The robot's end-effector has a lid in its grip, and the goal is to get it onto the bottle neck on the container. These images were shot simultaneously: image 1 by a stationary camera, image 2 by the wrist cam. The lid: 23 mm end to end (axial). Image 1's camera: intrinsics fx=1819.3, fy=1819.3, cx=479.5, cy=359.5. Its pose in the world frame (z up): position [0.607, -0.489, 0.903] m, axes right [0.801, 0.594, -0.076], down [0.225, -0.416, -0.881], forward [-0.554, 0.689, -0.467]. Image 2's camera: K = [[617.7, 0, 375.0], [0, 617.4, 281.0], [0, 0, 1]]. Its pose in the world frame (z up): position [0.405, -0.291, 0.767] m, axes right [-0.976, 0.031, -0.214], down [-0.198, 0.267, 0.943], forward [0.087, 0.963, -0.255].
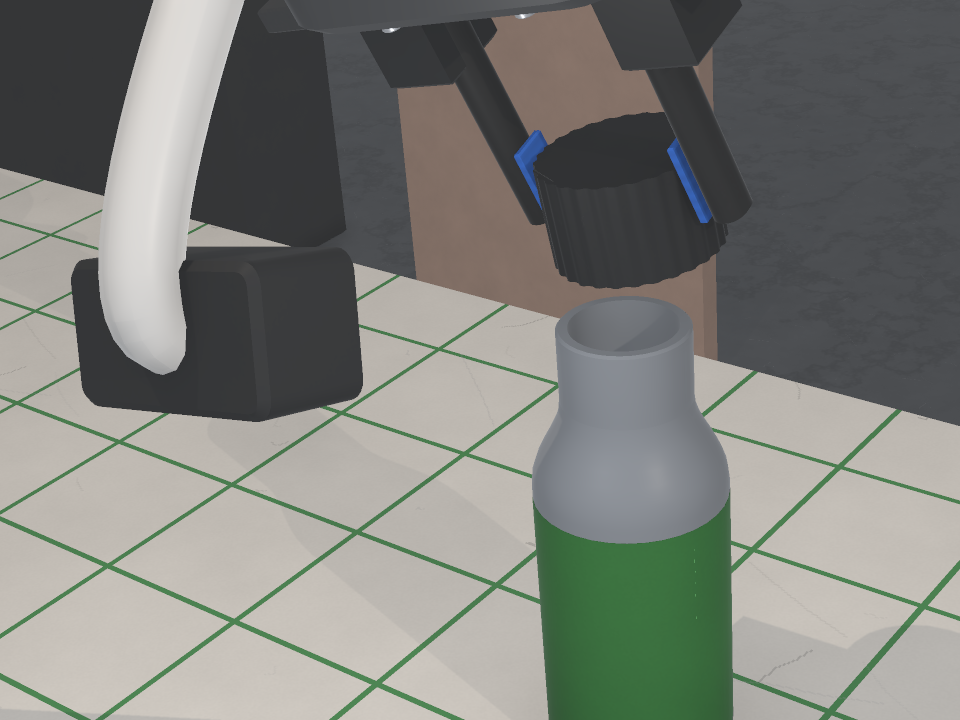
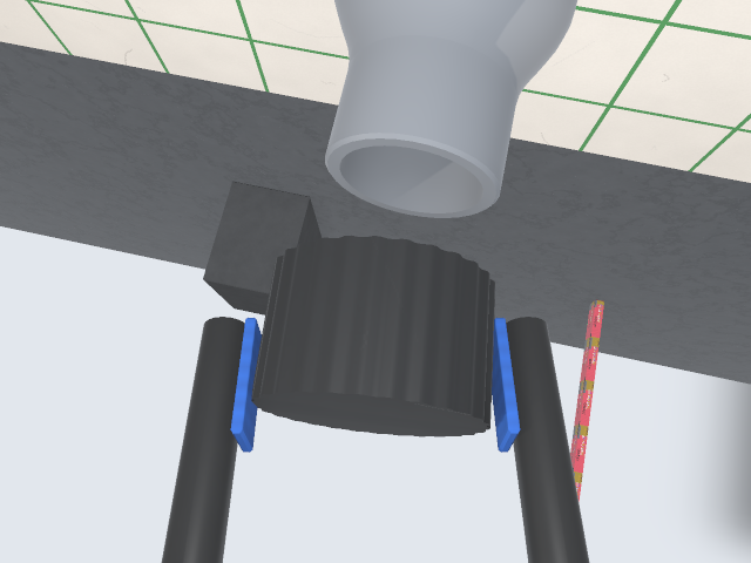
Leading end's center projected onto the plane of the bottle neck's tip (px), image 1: (643, 314)
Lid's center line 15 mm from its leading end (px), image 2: (374, 368)
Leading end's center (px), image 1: (640, 246)
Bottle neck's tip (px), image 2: (410, 182)
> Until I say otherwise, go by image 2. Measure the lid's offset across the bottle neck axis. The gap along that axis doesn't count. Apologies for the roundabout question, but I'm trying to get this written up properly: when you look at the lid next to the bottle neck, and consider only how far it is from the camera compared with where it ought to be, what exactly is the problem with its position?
It's too far from the camera
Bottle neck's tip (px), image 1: (623, 325)
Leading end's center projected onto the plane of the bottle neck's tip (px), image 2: (403, 196)
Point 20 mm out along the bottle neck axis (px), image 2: (385, 295)
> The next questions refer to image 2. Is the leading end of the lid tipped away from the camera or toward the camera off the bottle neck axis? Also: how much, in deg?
6 degrees away
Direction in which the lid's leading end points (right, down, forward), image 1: [0.22, 0.86, 0.47]
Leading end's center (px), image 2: (383, 283)
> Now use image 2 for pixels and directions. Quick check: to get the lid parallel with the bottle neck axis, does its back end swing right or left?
Left
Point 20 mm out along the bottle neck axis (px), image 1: (619, 241)
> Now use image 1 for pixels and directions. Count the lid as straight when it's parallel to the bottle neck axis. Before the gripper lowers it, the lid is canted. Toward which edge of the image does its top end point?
Left
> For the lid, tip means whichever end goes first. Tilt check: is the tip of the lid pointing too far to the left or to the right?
right
